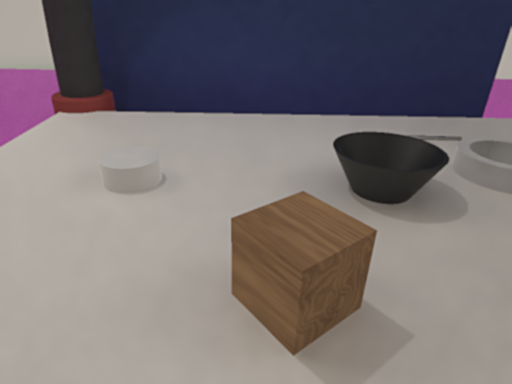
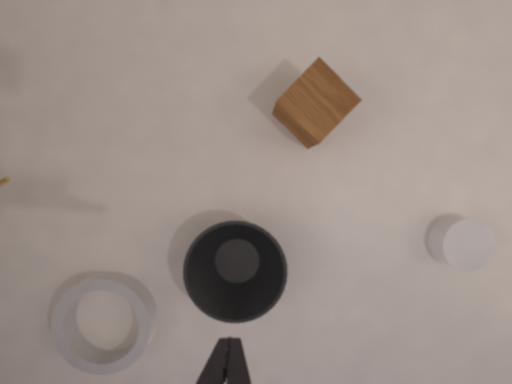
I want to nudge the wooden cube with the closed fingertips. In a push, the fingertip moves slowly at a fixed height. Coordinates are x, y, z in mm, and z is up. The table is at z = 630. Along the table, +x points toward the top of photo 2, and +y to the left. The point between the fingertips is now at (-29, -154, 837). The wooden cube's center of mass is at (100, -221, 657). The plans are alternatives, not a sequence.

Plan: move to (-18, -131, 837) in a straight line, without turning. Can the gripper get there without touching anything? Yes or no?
Yes

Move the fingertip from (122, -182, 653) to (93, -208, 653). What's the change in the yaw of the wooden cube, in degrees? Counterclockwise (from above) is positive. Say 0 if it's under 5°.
26

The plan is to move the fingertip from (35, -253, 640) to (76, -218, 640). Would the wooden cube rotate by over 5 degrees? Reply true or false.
true

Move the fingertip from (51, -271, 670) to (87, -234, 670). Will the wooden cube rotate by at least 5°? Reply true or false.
false
